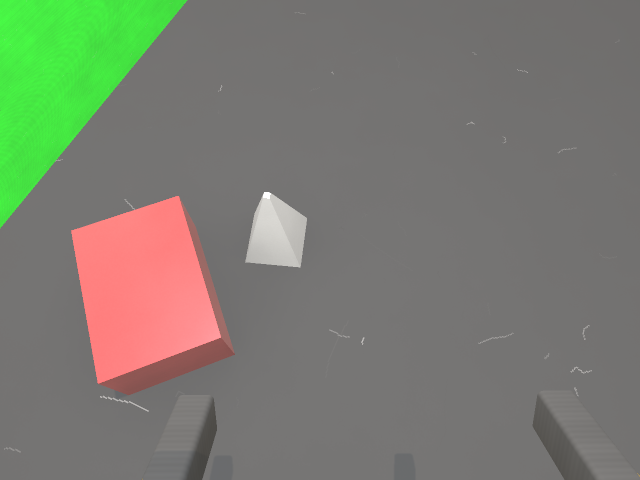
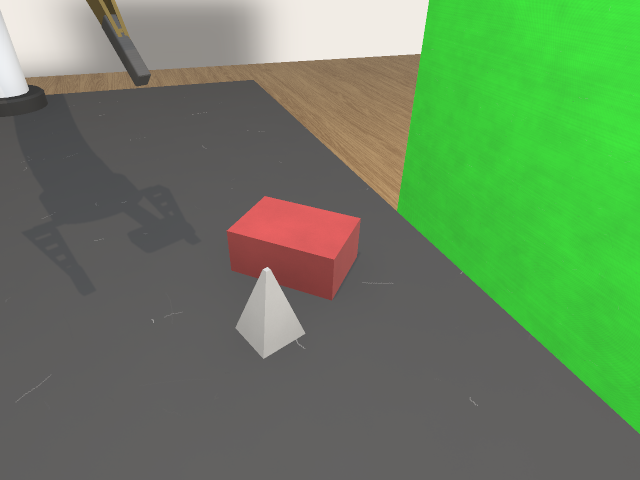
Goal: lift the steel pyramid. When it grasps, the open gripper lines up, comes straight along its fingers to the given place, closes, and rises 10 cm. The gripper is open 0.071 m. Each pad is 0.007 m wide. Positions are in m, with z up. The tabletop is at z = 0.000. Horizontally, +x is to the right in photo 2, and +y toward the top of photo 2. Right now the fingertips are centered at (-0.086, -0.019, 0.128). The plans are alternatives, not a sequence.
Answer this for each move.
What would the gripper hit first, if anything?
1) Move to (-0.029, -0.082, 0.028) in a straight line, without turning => Nothing
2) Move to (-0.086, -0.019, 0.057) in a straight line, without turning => Nothing
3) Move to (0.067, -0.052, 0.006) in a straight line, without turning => The plastic block
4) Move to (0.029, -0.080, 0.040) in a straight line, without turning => Nothing
